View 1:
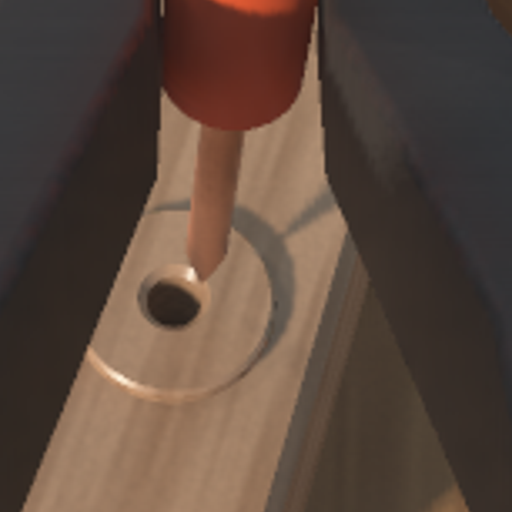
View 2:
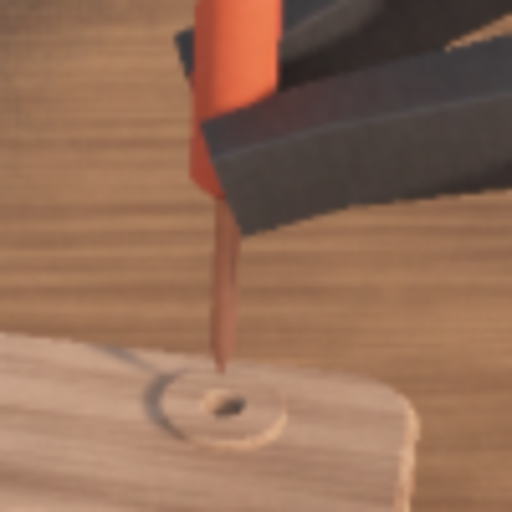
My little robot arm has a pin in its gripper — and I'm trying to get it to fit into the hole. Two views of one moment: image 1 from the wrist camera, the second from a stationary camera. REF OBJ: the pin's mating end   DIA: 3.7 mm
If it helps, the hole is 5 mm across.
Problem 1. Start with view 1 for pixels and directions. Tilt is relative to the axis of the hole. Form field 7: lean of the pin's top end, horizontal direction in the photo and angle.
Right, 3°
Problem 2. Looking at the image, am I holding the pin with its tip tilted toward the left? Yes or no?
Yes
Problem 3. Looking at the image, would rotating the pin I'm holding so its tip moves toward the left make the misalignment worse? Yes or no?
Yes
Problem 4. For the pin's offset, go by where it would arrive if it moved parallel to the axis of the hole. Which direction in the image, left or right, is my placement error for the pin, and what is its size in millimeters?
Right, 3 mm
